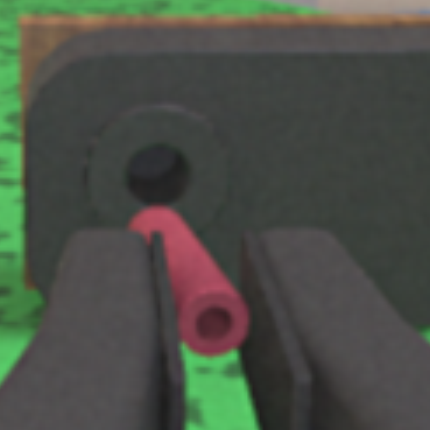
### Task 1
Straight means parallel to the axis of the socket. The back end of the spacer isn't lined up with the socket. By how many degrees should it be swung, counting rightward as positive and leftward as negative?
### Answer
-5.6°

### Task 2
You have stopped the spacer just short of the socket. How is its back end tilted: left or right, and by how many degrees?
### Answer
Right, 5.6°

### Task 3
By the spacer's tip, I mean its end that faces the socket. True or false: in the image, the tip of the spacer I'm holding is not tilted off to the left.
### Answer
False

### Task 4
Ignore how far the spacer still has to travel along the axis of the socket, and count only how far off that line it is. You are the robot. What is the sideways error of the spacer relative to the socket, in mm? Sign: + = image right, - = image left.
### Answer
-2.6 mm
